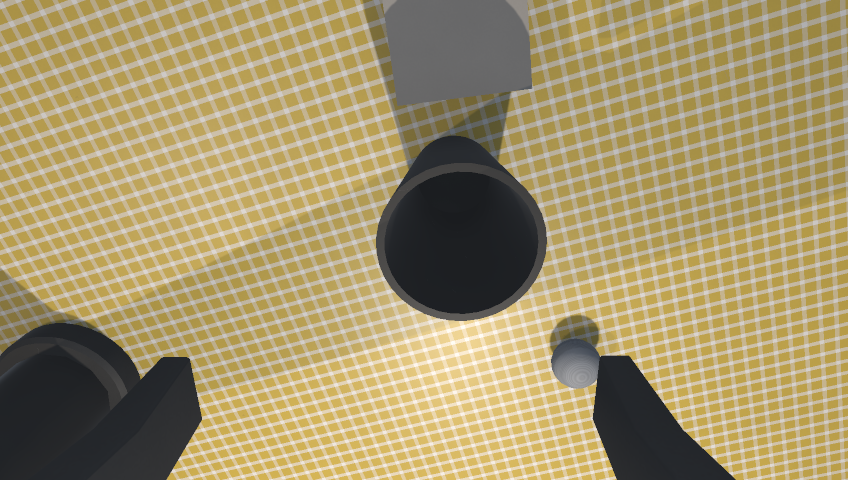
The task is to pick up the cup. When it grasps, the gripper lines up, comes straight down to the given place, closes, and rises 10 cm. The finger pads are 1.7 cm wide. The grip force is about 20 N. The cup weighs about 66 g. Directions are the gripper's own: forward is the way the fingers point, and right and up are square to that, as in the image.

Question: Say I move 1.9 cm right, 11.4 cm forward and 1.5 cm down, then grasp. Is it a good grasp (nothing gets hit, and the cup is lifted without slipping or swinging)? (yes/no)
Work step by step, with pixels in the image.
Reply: Open fingertips: (357, 251) and (566, 249)
Their height above the table: 10.4 cm
Way in: clear.
The fingers overlap it by 0.3 cm from their tips.
Width at the pads: 6.9 cm
Once gripped, the pads press on it head-on.
Weight: about 66 g
Center of mass: (456, 204), 0.8 cm horizontally from the middle of where it's gripped
The pads can hold that.
Answer: yes

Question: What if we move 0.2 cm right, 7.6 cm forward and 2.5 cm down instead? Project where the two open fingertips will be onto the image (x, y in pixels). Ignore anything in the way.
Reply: (298, 316) and (539, 315)

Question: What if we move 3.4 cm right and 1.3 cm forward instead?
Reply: (358, 356) and (727, 354)
